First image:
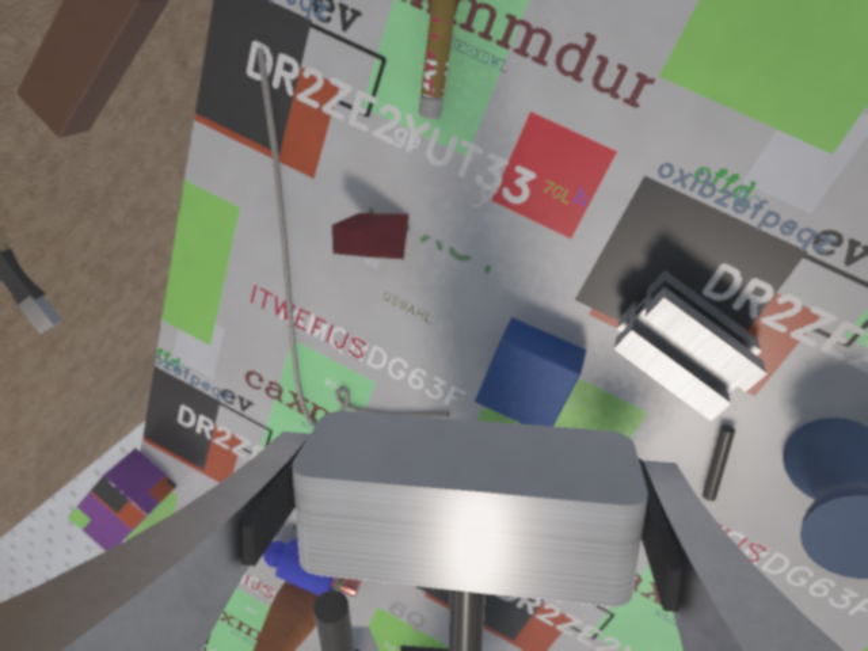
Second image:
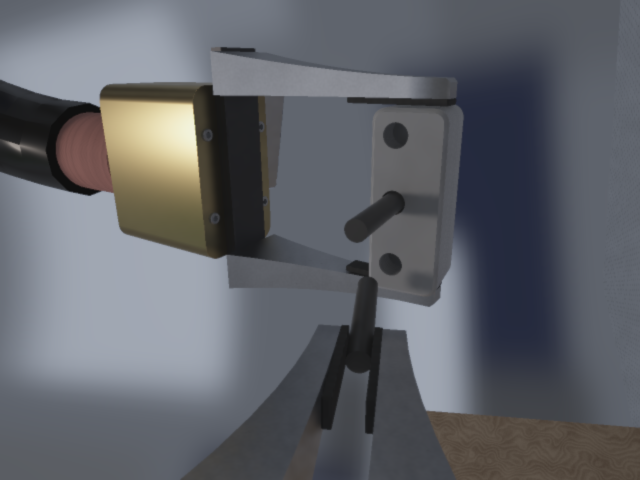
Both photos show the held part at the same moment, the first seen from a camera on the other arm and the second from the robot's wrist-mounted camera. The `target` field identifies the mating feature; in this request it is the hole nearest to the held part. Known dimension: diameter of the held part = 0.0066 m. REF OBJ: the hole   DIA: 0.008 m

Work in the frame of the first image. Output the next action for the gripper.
Swing the held part's tail end 2.2 deg left and 18.1 deg to the near side, pivoting on its tip. Shift the held part 5.5 mm right and 2.6 mm to the far side. Then push it straight in.
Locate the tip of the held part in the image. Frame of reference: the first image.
(331, 606)
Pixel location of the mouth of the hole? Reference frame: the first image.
(357, 553)
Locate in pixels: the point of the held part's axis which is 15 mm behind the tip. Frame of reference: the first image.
(336, 643)
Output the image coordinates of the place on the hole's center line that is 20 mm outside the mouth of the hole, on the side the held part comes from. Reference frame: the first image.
(361, 634)
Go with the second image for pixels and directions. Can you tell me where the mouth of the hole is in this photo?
(390, 264)
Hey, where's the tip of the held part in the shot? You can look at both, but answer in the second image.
(367, 285)
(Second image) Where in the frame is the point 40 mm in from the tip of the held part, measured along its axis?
(358, 362)
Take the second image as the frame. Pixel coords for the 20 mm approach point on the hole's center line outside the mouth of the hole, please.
(368, 287)
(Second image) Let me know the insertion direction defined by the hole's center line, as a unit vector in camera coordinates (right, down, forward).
[0.44, -0.30, 0.84]
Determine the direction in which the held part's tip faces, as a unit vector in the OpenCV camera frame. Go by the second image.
[0.15, -0.38, 0.91]
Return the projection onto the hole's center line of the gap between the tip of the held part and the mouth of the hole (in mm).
9.5 mm
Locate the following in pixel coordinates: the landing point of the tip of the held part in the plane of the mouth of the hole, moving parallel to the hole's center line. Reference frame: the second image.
(378, 274)
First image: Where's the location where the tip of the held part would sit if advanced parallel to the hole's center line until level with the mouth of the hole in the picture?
(328, 566)
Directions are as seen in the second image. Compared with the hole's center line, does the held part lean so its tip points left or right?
left
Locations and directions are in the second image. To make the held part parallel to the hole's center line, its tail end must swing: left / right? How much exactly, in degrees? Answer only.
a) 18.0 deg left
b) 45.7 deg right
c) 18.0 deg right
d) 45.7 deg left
a
